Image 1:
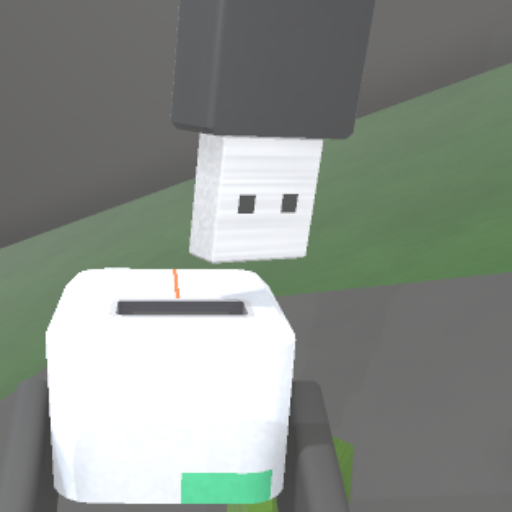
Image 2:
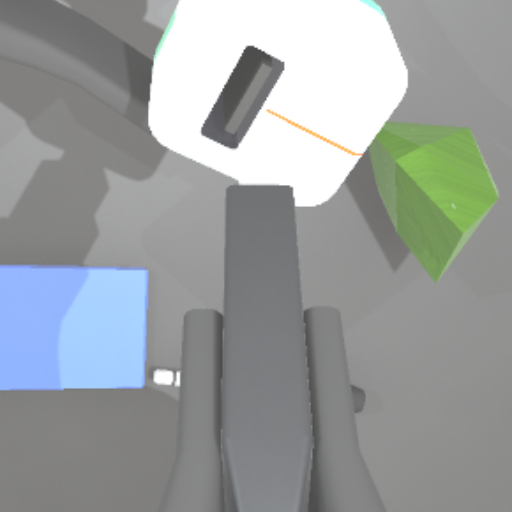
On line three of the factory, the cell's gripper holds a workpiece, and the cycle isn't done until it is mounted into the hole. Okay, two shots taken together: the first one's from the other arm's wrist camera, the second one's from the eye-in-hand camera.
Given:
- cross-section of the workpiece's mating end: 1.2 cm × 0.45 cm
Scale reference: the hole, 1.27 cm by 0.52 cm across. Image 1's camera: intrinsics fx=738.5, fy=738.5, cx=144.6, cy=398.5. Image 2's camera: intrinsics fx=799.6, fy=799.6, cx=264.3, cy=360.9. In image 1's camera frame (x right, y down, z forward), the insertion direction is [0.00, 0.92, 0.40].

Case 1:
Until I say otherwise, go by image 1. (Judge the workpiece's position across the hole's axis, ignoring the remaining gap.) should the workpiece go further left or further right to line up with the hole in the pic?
further left
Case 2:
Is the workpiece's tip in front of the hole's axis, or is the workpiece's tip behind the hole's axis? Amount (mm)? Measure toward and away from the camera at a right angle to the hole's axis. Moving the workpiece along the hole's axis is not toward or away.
Behind, 7 mm
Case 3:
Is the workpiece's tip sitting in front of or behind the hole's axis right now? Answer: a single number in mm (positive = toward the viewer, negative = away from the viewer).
-7
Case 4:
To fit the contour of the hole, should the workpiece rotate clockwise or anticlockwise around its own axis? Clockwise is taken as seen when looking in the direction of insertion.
Clockwise
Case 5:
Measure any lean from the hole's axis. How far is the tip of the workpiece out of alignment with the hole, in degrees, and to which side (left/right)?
4 degrees, left
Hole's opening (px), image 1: (181, 308)
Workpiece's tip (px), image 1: (247, 255)
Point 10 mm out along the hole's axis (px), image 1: (183, 204)
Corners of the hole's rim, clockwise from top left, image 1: (118, 300), (242, 300), (248, 316), (115, 315)
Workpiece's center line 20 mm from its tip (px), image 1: (274, 43)
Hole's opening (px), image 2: (241, 99)
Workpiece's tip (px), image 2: (257, 183)
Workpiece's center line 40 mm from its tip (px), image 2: (265, 447)
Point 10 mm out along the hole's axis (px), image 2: (244, 142)
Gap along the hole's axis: 4 mm
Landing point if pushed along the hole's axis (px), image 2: (256, 166)
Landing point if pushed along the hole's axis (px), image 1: (245, 292)
